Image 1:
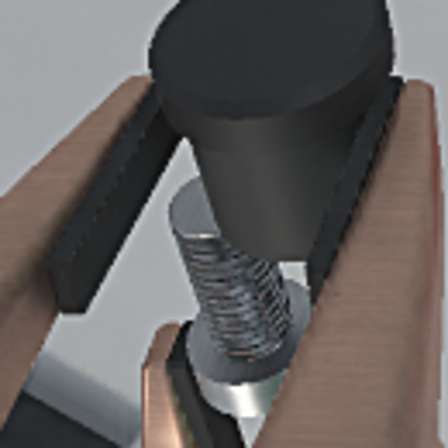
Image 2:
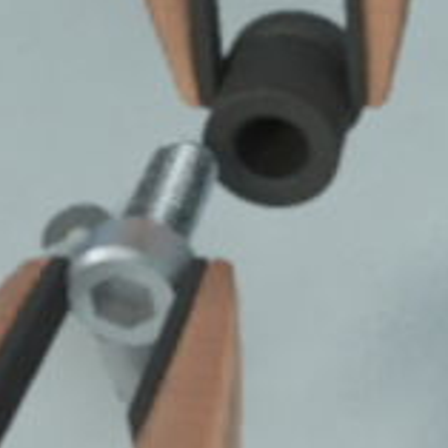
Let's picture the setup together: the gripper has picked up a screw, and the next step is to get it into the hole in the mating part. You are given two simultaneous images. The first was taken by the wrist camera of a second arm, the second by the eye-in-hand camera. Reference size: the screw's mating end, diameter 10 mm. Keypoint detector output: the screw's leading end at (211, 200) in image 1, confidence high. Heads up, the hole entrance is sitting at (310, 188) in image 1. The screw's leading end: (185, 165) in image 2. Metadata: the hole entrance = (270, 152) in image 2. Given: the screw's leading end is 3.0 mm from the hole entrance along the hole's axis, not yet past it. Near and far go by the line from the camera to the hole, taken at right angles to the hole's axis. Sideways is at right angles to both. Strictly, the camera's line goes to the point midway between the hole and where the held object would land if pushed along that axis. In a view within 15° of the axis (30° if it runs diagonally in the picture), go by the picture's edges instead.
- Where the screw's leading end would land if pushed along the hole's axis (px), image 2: (190, 154)
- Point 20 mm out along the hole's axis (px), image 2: (240, 234)
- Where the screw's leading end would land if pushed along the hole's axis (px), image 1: (206, 183)
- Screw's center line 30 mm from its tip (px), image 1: (263, 361)
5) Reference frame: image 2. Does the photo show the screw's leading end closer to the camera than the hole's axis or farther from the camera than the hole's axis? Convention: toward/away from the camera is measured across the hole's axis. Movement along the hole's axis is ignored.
Farther
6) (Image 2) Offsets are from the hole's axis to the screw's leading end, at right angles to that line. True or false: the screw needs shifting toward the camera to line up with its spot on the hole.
True
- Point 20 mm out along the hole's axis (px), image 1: (340, 301)
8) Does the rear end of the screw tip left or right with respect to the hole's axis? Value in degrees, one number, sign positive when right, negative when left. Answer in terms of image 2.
0
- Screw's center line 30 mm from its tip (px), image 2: (124, 298)
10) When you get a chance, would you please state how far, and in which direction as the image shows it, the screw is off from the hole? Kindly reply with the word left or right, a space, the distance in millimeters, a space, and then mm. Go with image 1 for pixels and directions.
left 10.3 mm
